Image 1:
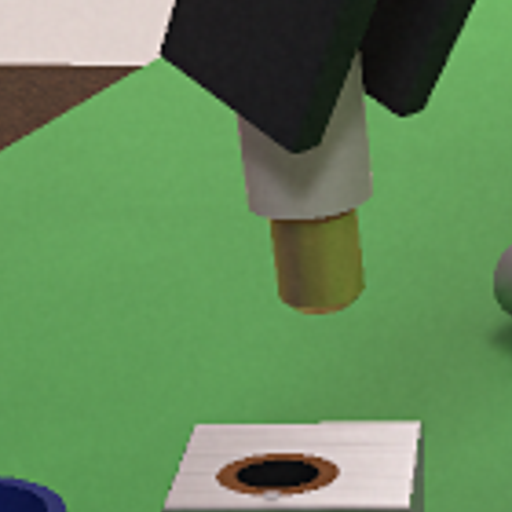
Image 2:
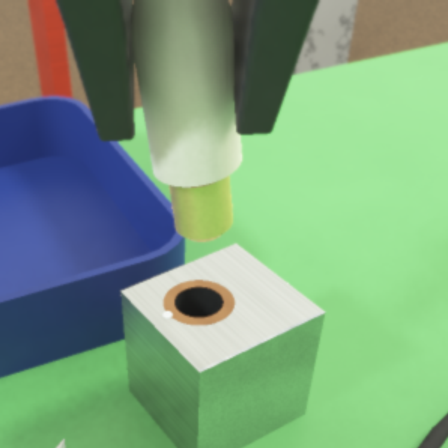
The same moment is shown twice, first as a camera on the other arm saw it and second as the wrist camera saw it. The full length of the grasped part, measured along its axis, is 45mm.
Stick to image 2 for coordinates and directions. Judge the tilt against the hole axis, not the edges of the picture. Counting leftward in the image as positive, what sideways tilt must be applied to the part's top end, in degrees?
-7°
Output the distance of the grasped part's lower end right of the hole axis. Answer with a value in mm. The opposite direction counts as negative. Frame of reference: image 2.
0.9
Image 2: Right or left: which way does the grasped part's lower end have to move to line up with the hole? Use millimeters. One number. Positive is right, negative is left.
-0.9
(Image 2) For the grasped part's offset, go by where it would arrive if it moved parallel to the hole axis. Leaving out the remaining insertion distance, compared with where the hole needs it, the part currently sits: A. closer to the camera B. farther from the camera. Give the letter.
A
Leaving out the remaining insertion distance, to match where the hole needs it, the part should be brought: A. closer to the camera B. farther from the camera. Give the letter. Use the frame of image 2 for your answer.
B
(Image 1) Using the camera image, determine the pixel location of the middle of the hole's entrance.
(277, 474)
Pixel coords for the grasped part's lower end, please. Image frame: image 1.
(323, 302)
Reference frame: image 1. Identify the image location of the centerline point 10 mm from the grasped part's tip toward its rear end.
(314, 227)
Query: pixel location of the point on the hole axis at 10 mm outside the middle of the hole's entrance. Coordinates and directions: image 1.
(274, 401)
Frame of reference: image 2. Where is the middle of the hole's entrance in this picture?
(198, 302)
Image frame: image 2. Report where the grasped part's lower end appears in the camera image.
(204, 230)
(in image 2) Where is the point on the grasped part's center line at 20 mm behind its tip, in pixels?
(193, 130)
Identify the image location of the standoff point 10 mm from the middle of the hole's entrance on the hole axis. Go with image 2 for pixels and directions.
(199, 265)
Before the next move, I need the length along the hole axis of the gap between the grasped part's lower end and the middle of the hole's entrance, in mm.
24.3
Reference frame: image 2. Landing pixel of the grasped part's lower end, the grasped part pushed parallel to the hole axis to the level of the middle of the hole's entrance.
(202, 326)
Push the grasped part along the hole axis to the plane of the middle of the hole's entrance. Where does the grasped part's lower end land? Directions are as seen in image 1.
(329, 484)
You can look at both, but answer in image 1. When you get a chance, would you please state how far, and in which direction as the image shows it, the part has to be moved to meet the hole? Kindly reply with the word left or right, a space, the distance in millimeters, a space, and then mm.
left 6.7 mm
